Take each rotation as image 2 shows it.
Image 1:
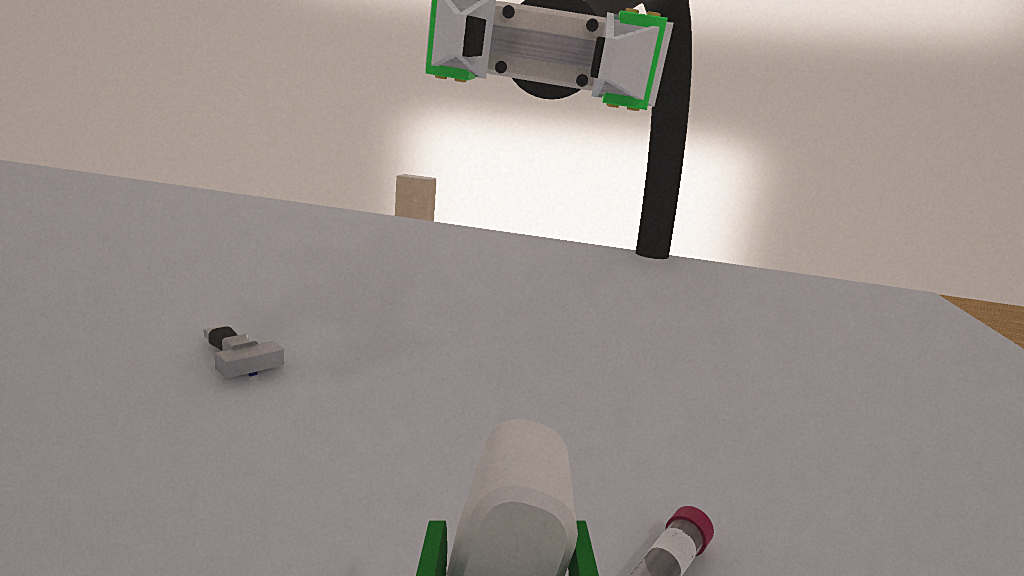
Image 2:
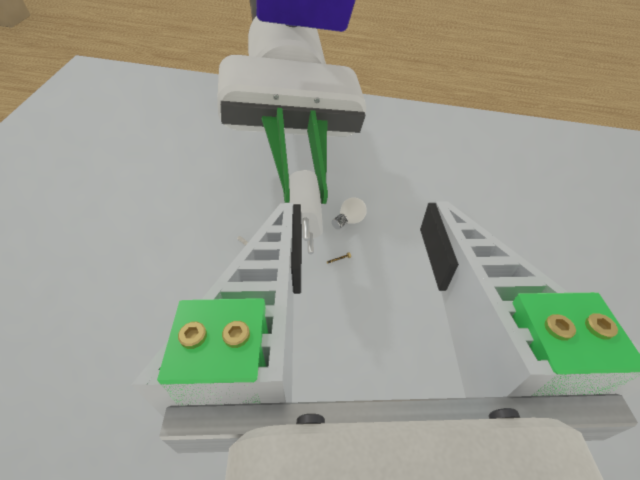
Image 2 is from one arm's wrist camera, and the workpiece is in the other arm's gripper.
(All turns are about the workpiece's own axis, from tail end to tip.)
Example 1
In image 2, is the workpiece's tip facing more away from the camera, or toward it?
Toward
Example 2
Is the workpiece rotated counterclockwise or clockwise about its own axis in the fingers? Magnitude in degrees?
Counterclockwise, 18 deg
